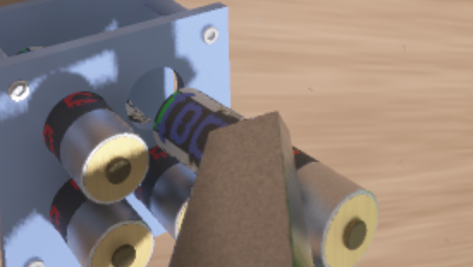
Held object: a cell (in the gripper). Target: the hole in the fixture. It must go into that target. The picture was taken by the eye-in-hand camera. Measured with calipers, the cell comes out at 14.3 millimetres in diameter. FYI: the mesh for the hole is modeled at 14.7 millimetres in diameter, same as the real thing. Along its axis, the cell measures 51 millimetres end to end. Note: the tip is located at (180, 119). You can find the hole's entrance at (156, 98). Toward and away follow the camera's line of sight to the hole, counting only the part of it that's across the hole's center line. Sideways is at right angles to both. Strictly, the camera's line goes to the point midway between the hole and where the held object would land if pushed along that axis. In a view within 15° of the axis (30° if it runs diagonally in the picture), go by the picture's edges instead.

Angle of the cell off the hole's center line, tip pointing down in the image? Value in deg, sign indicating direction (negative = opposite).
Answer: +5
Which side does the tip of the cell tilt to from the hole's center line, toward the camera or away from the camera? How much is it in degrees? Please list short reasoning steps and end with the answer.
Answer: If it were straight, the cell would be seen about 39° from end-on
It's seen about 43° from end-on
Its rear end leans 43 - 39 = 4° away from the camera, so its tip points toward the camera
Answer: Toward, 4°
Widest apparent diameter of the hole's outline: 68 px
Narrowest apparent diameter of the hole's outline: 51 px
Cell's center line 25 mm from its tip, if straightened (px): (244, 173)
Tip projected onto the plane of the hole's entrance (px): (156, 99)
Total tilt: 6°
